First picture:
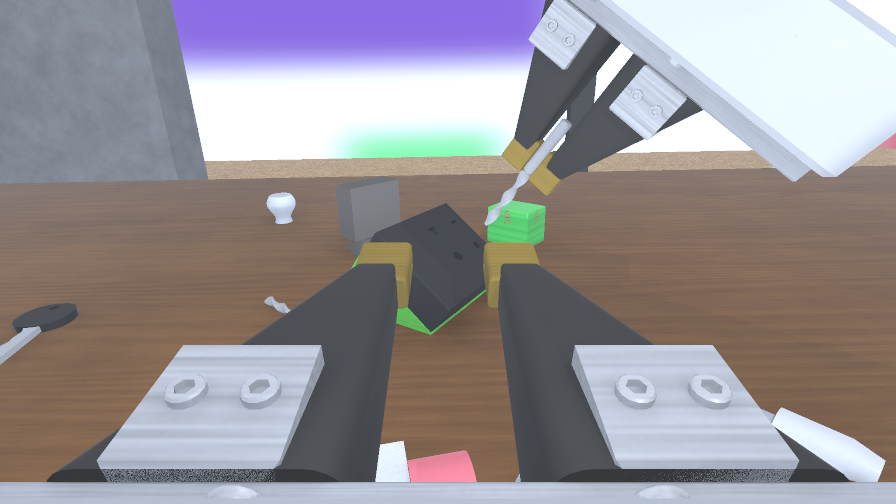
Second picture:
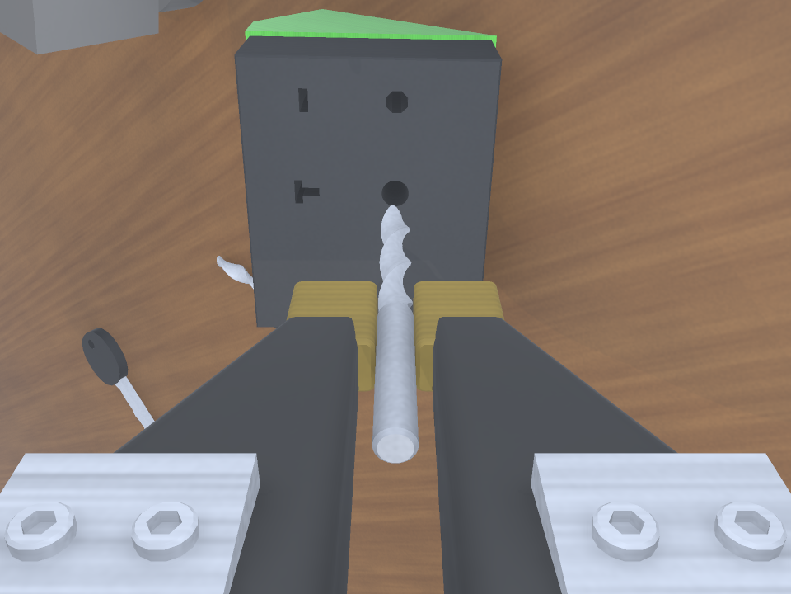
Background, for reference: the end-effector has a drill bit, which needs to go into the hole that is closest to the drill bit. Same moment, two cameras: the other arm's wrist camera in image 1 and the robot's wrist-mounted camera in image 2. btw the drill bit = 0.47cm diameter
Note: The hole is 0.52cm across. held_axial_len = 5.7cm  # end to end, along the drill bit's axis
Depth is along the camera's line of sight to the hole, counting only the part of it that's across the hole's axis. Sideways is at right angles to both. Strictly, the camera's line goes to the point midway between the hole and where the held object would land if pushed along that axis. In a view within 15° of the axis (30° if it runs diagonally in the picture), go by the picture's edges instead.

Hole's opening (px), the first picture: (458, 255)
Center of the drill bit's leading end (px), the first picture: (486, 222)
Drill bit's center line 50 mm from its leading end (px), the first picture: (555, 136)
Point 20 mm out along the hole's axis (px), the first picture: (480, 227)
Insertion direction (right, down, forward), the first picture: [-0.49, 0.64, 0.59]
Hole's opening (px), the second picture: (395, 193)
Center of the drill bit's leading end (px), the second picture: (395, 217)
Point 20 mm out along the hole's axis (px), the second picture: (395, 238)
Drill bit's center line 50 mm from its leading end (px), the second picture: (395, 404)
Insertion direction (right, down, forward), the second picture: [0.00, -0.49, 0.87]
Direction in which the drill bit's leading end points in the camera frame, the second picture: [0.00, -0.49, 0.87]
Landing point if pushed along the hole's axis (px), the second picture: (395, 171)
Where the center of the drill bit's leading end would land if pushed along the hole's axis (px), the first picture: (462, 252)
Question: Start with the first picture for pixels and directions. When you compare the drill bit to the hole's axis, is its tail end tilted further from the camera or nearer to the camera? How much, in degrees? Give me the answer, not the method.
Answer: 0.0°
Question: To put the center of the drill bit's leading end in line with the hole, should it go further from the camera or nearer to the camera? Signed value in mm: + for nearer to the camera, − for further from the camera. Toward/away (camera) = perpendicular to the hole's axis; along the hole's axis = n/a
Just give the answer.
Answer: 4.3
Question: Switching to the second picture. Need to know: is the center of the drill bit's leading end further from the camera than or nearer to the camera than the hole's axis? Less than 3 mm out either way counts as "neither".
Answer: Nearer
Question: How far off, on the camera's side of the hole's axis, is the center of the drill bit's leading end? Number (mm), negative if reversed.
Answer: 4.4
